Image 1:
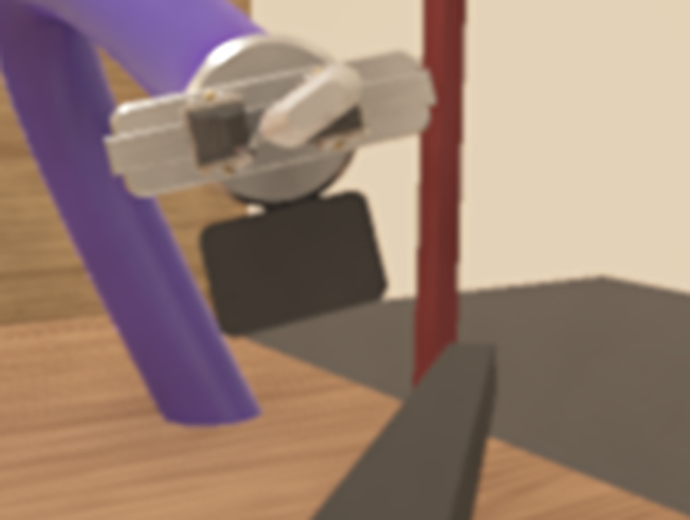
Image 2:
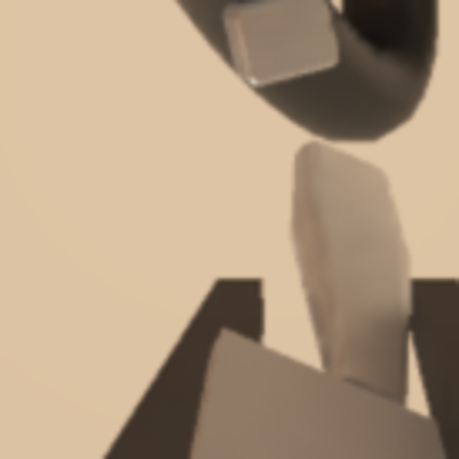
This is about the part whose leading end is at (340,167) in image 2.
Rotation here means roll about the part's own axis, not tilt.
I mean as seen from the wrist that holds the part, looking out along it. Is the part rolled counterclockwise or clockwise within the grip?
clockwise

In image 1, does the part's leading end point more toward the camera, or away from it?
toward
